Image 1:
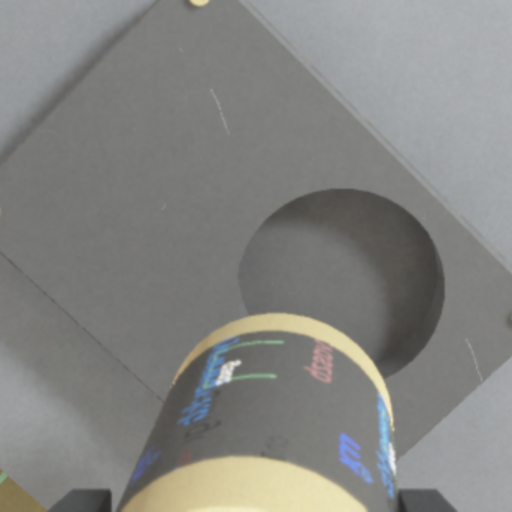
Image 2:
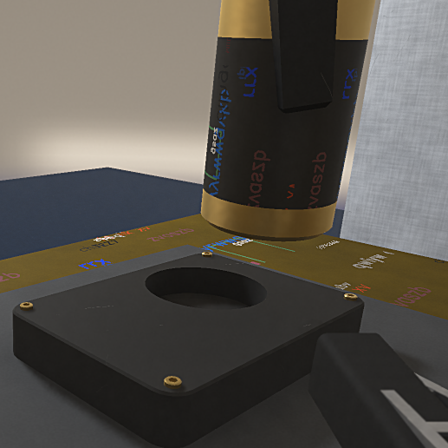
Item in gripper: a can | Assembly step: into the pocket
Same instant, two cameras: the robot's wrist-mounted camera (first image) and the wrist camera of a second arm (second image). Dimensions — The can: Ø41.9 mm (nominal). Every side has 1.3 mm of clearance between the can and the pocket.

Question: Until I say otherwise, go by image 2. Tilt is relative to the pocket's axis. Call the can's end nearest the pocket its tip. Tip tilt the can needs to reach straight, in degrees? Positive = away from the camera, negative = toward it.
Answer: -4°
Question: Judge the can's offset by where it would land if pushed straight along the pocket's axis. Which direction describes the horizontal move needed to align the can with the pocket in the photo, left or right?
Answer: Left
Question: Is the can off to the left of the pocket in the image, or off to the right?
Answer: It's off to the right.
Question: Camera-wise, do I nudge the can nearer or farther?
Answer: farther
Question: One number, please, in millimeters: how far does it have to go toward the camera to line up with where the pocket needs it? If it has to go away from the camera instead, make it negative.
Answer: -9.6 mm
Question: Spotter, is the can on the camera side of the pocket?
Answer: Yes
